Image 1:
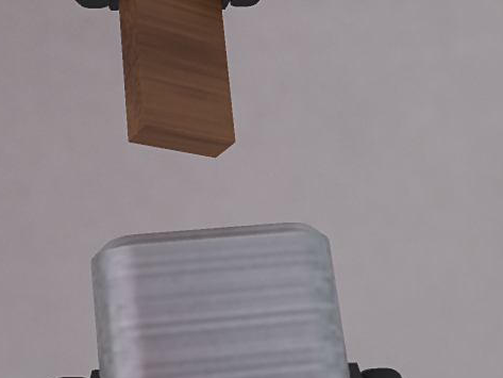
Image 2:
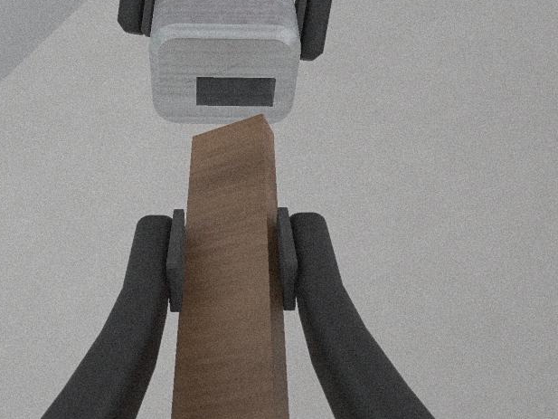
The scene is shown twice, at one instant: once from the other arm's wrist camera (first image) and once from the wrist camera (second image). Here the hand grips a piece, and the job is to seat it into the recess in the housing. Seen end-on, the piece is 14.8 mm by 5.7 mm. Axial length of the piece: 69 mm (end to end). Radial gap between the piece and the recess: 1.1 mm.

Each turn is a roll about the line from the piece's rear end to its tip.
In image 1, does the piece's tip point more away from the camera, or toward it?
toward
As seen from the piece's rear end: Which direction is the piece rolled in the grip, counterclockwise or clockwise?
counterclockwise
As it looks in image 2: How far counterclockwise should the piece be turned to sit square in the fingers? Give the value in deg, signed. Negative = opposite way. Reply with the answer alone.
-23
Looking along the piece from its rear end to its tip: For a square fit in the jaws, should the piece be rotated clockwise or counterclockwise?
clockwise
